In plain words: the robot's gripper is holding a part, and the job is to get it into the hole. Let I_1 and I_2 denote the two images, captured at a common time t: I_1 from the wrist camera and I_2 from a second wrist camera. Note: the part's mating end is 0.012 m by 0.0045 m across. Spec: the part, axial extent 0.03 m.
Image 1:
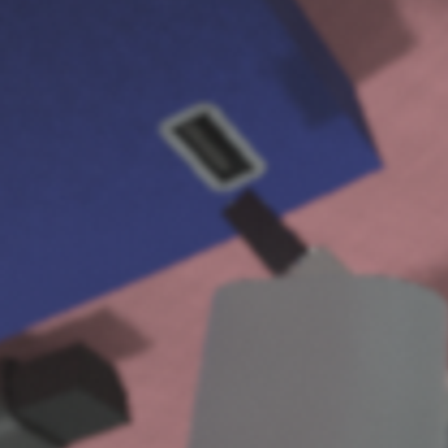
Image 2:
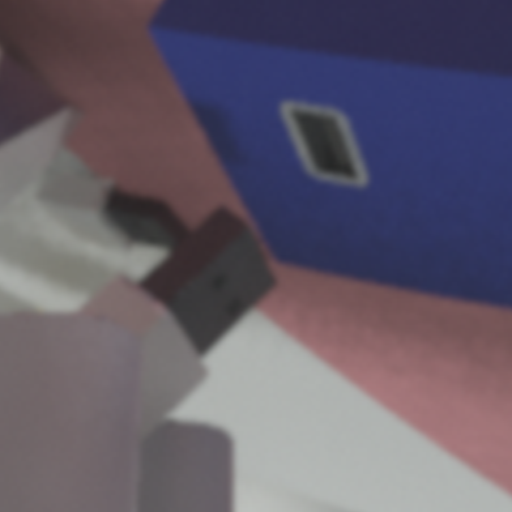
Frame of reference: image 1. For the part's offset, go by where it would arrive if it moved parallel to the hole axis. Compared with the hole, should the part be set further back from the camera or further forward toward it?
Further back

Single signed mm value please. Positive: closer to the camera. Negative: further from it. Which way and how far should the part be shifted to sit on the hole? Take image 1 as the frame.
-2

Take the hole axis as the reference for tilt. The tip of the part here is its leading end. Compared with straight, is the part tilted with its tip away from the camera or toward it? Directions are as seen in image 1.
It's tilted with its tip away from the camera.

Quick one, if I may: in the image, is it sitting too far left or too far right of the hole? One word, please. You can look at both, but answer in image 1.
right

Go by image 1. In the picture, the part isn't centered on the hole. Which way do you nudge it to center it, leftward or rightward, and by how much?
Leftward, 3 mm

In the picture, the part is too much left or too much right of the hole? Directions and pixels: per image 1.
Too much right

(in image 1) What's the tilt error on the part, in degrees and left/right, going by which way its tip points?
21.2° left

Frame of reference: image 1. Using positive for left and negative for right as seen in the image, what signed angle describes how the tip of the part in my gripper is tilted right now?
21.2°
